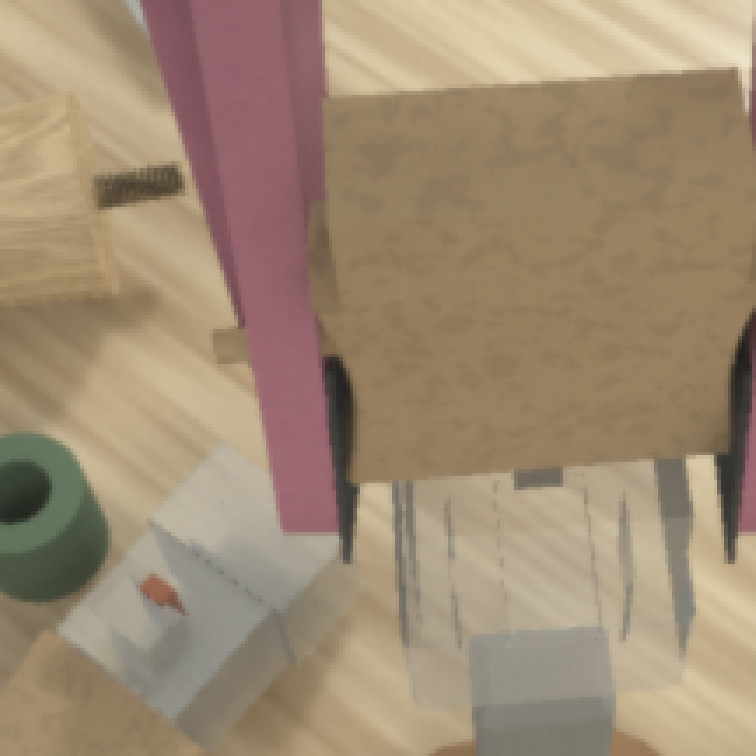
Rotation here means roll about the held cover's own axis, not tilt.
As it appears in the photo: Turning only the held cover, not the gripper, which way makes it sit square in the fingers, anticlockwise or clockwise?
Clockwise

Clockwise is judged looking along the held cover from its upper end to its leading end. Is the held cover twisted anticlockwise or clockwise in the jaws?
Anticlockwise
